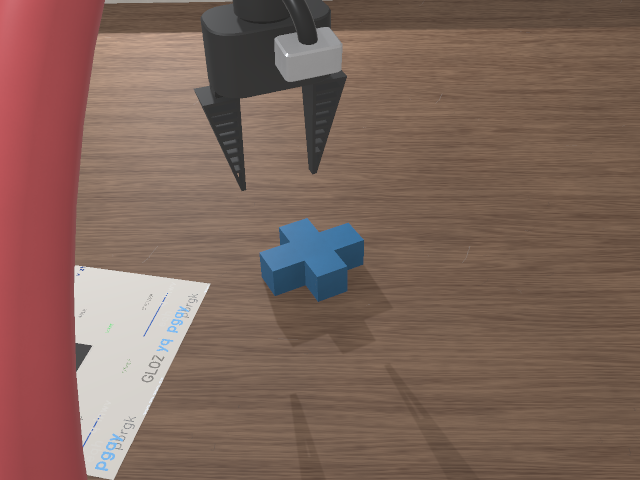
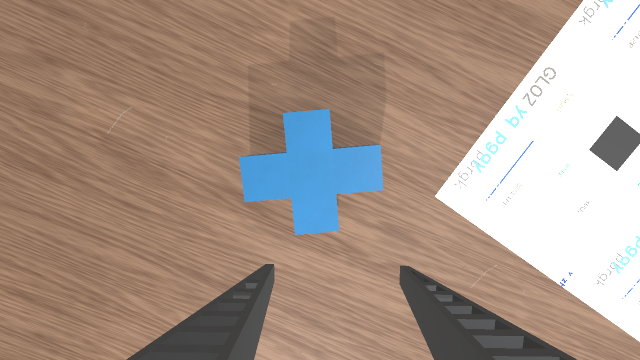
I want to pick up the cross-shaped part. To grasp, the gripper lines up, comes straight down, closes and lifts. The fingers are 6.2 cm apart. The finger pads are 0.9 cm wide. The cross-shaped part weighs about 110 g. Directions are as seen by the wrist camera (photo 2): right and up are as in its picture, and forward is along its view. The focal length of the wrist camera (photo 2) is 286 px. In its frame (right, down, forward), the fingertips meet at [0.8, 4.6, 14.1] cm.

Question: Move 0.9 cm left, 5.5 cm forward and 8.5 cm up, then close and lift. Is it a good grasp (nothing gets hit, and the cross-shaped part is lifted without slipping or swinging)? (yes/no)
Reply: yes

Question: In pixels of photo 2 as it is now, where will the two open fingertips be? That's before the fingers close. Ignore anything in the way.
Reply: [273, 123] and [364, 124]

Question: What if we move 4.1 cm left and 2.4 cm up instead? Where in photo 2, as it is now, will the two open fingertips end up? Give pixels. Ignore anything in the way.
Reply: [190, 224] and [316, 226]

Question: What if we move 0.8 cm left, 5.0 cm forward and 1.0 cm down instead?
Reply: [274, 263] and [367, 264]

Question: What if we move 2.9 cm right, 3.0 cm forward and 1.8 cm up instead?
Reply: [331, 226] and [434, 228]

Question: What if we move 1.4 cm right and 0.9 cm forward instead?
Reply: [302, 267] and [420, 268]
